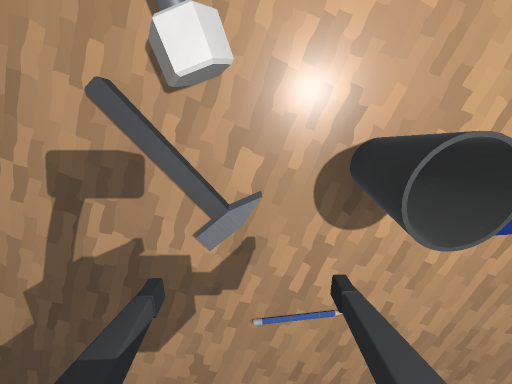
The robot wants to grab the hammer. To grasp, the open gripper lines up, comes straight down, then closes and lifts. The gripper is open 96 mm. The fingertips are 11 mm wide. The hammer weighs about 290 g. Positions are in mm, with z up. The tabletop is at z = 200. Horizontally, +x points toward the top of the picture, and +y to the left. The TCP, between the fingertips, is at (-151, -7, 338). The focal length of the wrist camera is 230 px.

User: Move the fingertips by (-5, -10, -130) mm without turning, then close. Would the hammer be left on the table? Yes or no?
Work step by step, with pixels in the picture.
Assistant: Open fingertips: (214, 209) and (299, 208)
Their height above the table: 8 mm
Way in: a finger hits the hammer at (205, 206).
Answer: Yes

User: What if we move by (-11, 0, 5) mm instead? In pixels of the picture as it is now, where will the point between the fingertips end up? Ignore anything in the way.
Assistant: (248, 308)

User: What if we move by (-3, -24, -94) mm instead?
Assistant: (272, 220)

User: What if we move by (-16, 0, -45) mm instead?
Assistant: (248, 263)

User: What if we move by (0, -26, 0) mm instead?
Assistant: (294, 285)
